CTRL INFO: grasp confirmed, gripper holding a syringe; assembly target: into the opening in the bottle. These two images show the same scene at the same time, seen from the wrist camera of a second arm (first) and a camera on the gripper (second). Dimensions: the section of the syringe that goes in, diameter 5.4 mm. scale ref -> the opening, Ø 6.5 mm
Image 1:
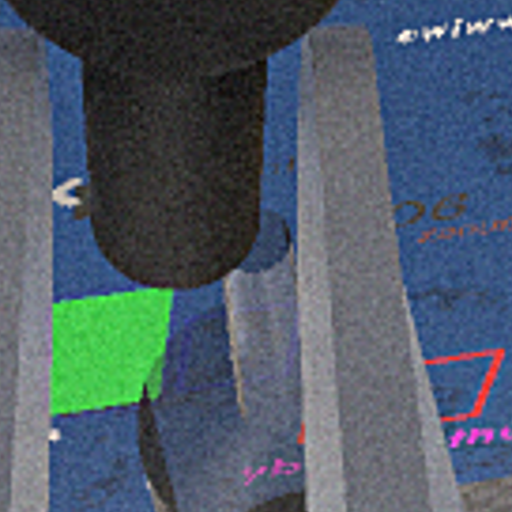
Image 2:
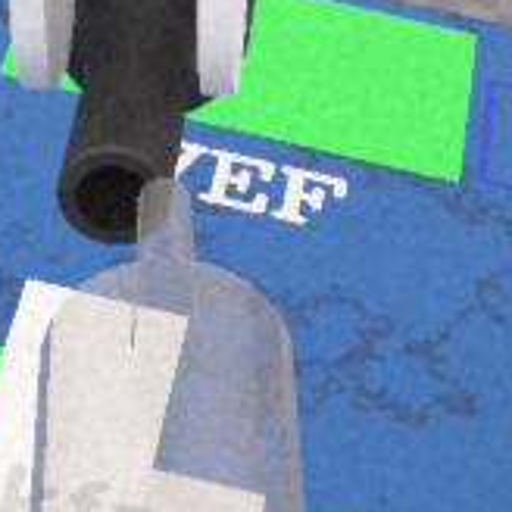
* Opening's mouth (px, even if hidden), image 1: (175, 219)
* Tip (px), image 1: (254, 239)
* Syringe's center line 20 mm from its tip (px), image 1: (278, 394)
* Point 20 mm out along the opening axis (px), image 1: (176, 375)
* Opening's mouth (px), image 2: (112, 198)
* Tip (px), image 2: (164, 200)
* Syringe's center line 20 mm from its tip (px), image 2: (165, 339)
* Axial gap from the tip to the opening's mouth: 1 mm
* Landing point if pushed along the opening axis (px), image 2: (166, 192)
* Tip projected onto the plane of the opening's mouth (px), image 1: (254, 230)
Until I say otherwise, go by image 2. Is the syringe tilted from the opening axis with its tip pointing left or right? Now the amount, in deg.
6 deg left
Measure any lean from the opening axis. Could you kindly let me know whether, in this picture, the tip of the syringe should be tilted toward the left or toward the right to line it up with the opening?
The tip should be tilted toward the right.
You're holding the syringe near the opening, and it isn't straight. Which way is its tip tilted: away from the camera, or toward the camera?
away
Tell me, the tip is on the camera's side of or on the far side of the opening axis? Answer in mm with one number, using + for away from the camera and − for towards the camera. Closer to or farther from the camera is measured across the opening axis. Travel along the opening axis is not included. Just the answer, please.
-2
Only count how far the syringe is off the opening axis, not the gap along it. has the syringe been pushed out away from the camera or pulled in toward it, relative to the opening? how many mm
pulled in toward the camera, 2 mm
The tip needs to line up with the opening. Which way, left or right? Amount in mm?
4 mm left
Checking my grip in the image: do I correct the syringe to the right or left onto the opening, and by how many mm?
Left, 4 mm
